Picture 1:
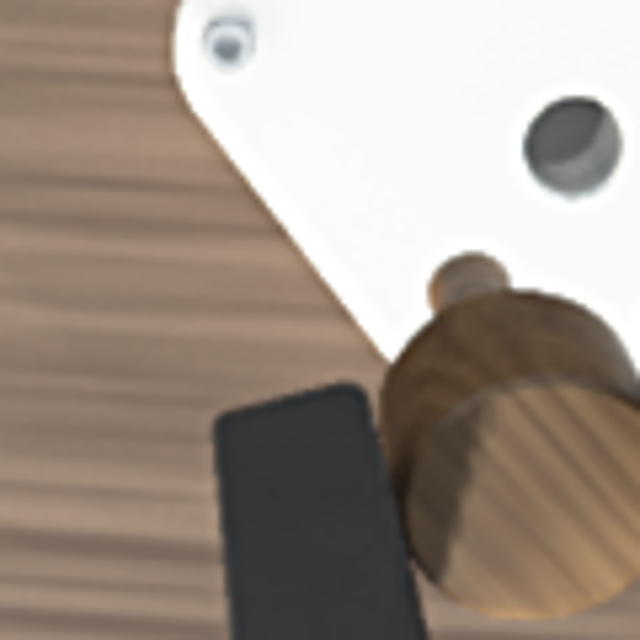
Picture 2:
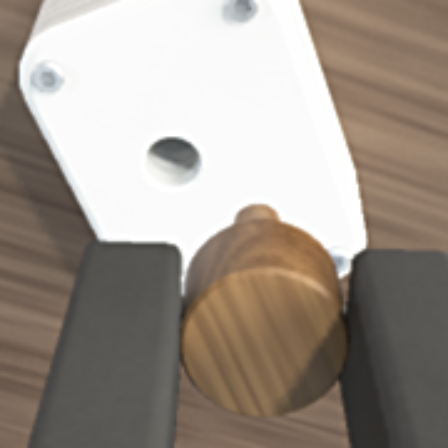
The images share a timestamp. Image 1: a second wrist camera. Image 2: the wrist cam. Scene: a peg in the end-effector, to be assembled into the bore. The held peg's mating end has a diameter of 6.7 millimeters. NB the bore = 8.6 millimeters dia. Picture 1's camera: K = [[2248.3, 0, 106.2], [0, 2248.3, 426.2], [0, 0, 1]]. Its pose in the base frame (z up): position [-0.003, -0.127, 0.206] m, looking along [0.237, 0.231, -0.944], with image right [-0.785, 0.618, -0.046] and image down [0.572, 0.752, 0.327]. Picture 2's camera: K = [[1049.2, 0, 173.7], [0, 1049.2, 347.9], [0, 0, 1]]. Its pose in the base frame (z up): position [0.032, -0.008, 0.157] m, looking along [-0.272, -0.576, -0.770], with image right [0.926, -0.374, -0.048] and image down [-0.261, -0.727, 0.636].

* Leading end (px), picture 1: (469, 290)
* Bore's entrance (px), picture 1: (575, 145)
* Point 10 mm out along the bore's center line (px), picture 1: (594, 172)
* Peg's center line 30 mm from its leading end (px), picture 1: (536, 490)
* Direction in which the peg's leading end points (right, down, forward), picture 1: [0.00, -0.48, 0.88]
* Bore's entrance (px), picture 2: (172, 164)
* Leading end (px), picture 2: (257, 226)
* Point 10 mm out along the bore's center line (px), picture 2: (168, 199)
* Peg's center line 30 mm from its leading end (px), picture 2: (263, 339)
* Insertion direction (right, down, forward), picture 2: [0.05, -0.64, 0.77]
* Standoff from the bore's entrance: 21.5 mm
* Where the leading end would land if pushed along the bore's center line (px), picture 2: (255, 145)
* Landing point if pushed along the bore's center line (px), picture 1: (442, 221)
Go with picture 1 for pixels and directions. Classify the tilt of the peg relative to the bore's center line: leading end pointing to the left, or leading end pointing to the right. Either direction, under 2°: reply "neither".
Left
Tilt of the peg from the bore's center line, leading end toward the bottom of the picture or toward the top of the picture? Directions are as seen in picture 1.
Up
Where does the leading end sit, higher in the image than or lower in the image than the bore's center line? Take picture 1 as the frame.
Lower
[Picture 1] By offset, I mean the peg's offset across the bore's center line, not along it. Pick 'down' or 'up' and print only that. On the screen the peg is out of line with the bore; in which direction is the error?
down
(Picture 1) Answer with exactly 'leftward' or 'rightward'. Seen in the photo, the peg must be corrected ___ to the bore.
rightward
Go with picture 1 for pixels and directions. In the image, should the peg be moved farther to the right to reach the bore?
Yes
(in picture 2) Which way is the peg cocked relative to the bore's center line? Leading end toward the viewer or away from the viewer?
Away
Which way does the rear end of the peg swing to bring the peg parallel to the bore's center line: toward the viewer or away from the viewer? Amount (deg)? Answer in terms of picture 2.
Away, 10°
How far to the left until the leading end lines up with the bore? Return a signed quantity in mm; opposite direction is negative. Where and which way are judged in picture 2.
12.1
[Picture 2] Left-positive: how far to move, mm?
12.1 mm
